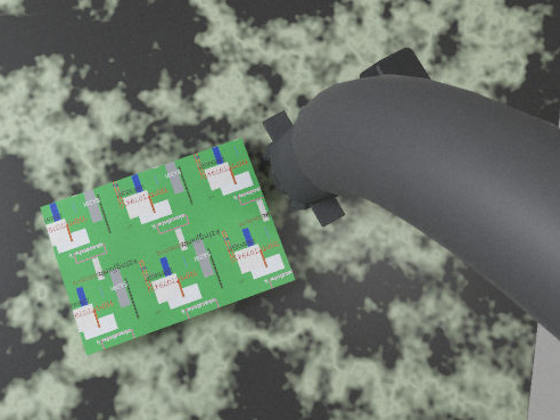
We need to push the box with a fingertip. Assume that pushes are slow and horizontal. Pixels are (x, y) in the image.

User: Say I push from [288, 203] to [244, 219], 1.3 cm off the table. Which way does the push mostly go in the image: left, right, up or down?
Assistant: left

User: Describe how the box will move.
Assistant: It slides along with almost no turn.
